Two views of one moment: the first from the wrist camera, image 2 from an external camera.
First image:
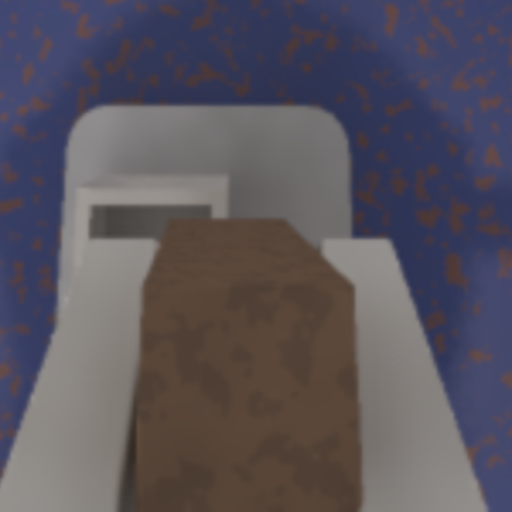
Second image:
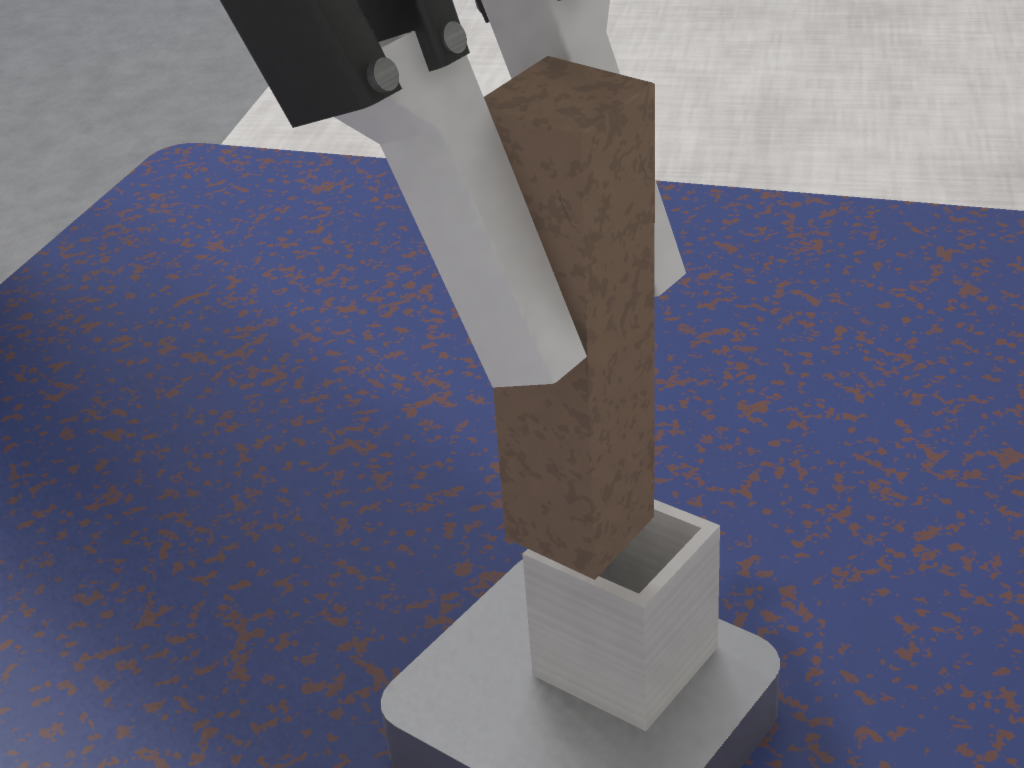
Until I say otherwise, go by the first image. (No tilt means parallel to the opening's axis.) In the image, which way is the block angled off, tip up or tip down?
Tip down
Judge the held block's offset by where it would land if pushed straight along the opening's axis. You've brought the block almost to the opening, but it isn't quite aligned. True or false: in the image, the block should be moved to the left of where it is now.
True
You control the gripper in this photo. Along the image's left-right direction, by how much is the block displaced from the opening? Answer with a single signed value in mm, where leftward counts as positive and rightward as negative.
-14.3 mm
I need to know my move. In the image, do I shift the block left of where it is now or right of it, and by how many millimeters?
Left of it, 14.3 mm
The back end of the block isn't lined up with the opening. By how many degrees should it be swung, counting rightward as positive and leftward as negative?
-2°
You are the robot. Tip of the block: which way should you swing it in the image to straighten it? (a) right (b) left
a
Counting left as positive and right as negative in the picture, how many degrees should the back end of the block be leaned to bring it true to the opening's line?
2°
